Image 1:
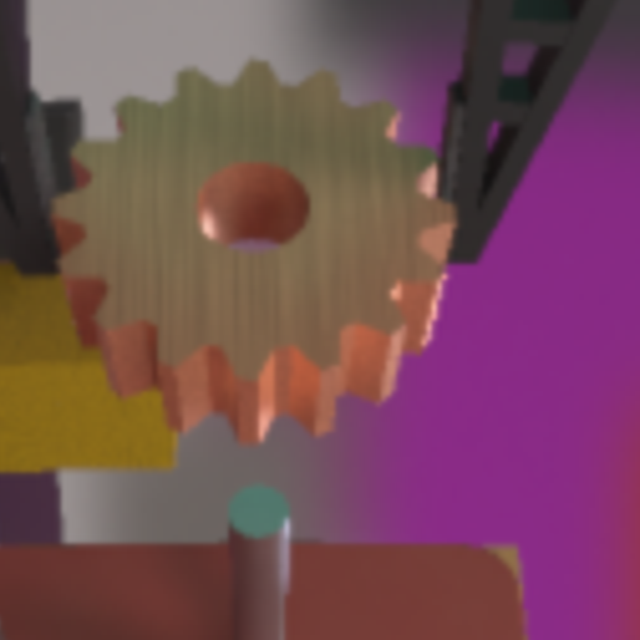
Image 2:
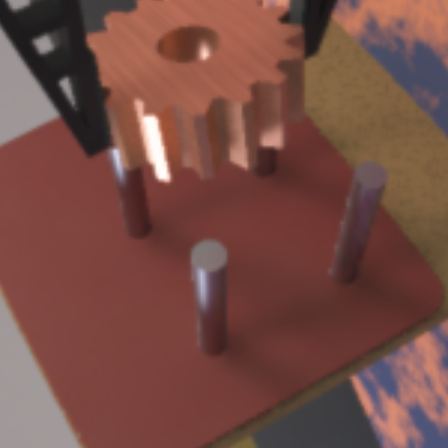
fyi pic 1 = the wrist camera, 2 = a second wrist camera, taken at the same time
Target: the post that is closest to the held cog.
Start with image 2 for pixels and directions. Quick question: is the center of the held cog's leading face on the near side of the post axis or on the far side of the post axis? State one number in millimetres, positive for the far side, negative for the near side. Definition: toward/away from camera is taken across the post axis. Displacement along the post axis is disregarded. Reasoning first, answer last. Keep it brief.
Image 2: leading end at [198, 105], post at [209, 255]
Image 1: leading end at [253, 281], post at [258, 511]
Let g be the gap along the axis, d the offset away from image 2's camera, and s the offset to the right in image 2
s ≈ -0.8 mm
In image 2 it looks 32.1 mm out along the axis: 0.5 g + 0.87 d = 32.1
In image 1 it looks 28.6 mm out along the axis: 0.53 g - 0.75 d + 0.39 s = 28.6
Solving: g = 58.9 mm, d = 3.1 mm
So: 3.1

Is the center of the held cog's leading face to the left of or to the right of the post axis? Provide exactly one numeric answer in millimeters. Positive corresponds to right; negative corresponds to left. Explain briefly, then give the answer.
Leading end at [198, 105], post at [209, 255]
Gap along the axis ≈ 59.1 mm
Pushed straight on, it lands at [205, 246]
Its miss has a component of 2.9 px left
Scale that way ≈ 3.62 px/mm
Offset = 2.9 / 3.62 = 0.8 mm
So: -0.8

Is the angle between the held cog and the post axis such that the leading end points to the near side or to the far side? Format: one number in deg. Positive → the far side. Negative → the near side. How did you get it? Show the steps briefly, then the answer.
Leading end at [198, 105]
10 mm back along its center line: [192, 68]
If it were straight, that would be at [196, 73]
The difference has a component of 5.3 px to the far side
At about 3.49 px/mm, that's 5.3 / 3.49 = 1.5 mm
Its tail end leans asin(1.5 / 10) = 9° that way, so its leading end points to the near side
So: -9
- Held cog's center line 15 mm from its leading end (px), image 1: [253, 212]
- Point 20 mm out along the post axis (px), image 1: [258, 441]
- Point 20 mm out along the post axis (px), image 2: [207, 216]
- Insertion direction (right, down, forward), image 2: [0.02, 0.34, 0.94]
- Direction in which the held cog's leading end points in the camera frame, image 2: [0.11, 0.47, 0.87]
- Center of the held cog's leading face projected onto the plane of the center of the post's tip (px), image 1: [254, 527]
